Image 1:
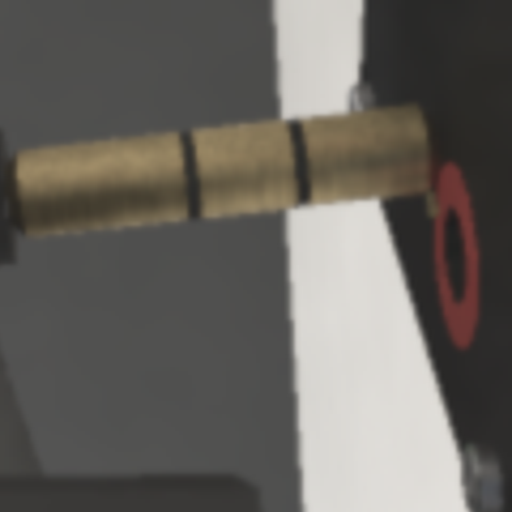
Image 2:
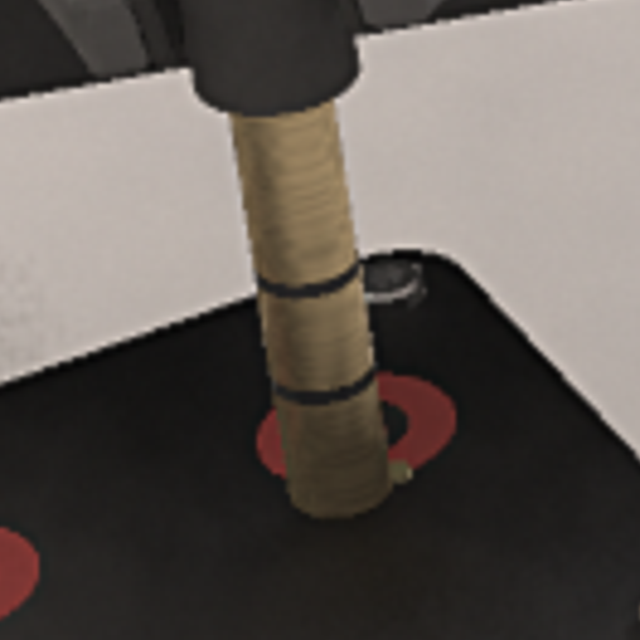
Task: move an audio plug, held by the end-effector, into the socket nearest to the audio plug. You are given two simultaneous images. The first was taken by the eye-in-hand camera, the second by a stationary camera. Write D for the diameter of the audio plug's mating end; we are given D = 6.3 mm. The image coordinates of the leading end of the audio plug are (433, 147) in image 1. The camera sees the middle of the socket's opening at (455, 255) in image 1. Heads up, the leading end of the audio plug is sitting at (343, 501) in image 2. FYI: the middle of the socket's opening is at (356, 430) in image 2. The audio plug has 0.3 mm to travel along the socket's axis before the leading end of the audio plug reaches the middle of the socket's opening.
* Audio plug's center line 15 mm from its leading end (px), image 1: (217, 172)
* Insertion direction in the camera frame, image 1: [0.99, -0.07, -0.12]
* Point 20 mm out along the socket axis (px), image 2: (304, 160)
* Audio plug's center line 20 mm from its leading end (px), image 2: (299, 222)
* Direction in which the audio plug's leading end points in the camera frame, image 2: [0.03, 0.82, 0.57]
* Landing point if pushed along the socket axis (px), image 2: (343, 505)
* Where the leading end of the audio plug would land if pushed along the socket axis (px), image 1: (437, 147)
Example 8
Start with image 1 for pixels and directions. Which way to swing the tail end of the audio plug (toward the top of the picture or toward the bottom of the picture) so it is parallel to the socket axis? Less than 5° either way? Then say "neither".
neither
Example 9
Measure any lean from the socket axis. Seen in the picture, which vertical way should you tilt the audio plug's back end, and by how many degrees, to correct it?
Up, 3°
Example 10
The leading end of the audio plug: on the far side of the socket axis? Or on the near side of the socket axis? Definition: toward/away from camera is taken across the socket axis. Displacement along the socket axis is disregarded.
Far side
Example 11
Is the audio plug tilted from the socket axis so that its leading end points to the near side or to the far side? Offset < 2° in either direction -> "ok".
ok
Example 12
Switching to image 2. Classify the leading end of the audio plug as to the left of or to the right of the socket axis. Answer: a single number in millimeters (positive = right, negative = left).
-1.7
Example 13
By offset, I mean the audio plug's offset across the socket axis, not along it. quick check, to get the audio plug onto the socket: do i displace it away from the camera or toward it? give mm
away from the camera, 8.1 mm
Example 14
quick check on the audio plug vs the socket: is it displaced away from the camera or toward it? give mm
toward the camera, 8.1 mm
